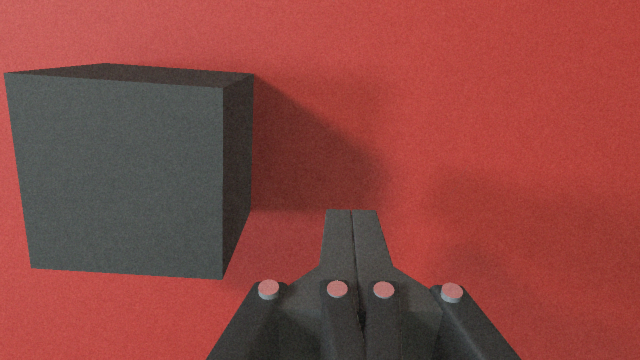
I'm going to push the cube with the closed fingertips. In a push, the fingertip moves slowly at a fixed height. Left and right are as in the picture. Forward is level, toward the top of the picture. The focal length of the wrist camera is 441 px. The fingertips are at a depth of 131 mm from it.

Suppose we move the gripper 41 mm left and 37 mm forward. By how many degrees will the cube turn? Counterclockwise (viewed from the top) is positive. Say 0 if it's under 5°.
19

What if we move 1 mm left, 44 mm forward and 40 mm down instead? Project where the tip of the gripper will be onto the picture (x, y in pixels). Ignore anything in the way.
(342, 72)

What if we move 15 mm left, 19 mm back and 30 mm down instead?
(302, 249)

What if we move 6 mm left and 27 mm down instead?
(327, 203)
